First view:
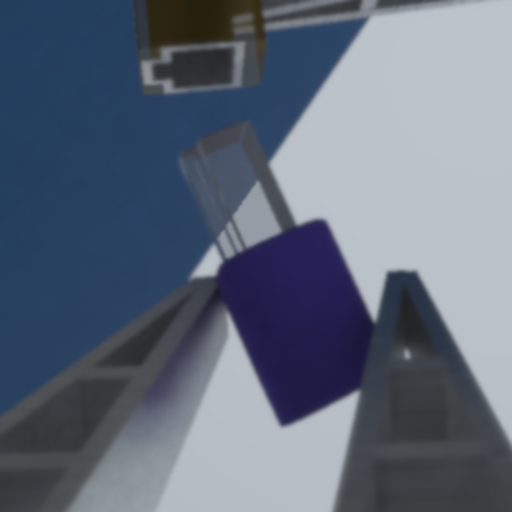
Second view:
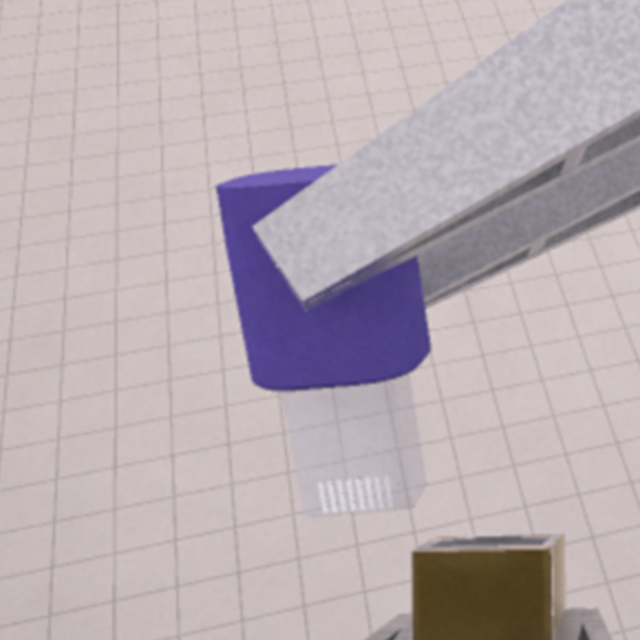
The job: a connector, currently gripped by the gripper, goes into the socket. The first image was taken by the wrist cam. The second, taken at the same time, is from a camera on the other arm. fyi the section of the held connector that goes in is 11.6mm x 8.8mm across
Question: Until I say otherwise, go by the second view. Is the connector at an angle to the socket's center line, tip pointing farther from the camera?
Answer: Yes

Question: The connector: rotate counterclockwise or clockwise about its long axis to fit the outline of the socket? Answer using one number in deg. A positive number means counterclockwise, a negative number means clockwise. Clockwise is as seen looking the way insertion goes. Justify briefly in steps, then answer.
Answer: Across its tip, its midline runs from (314, 506) to (420, 497)
Matched to the socket, that would run from (314, 506) to (421, 497)
So it's rolled about 2° clockwise
Answer: 2

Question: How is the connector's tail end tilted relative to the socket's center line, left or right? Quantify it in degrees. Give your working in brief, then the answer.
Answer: Tip at (367, 502)
30 mm back along its center line: (320, 228)
If it were straight, that would be at (364, 225)
The difference has a component of 38.6 px left
At about 9.89 px/mm, that's 38.6 / 9.89 = 3.9 mm
Its tail end leans asin(3.9 / 30) = 7° that way, so its tip points right
Answer: Left, 7°
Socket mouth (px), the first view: (203, 68)
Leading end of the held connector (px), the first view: (219, 140)
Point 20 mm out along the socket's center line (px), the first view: (220, 233)
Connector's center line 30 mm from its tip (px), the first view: (318, 357)
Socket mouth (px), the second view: (491, 542)
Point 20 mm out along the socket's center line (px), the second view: (488, 359)
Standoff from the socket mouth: 4.8 mm
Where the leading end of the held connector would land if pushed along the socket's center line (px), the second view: (368, 547)
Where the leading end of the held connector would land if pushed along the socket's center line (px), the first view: (215, 104)

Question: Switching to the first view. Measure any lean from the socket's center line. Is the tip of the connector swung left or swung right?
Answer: It's swung left.

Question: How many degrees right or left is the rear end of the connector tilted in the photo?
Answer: 17° right.
